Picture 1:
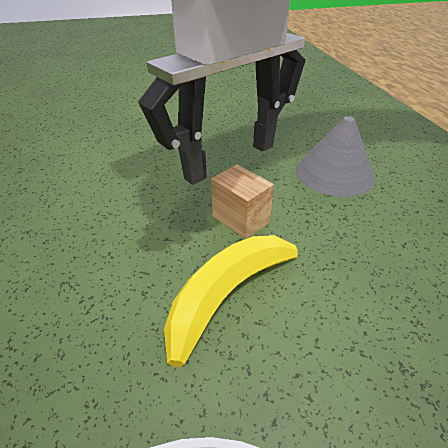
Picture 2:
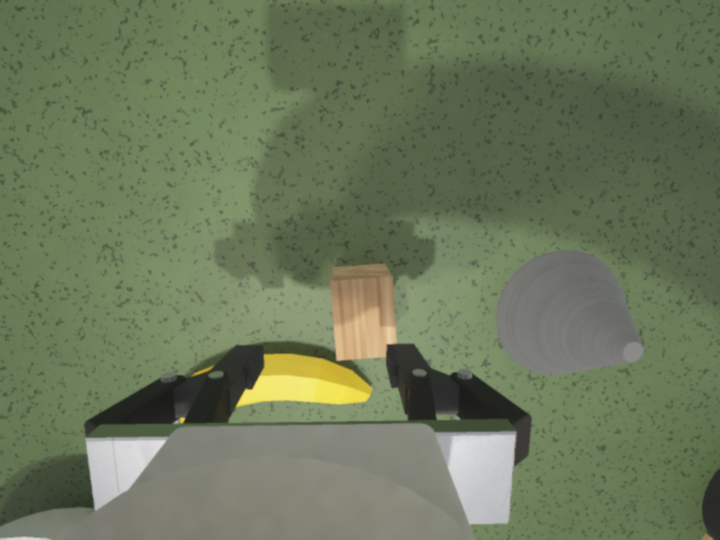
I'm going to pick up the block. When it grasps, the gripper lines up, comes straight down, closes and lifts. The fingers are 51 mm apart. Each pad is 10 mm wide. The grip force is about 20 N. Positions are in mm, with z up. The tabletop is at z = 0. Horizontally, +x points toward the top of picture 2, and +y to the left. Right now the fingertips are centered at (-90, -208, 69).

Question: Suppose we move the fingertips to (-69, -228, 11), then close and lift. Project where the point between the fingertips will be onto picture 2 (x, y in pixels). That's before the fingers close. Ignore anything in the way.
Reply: (366, 278)

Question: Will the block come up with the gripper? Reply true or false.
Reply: true
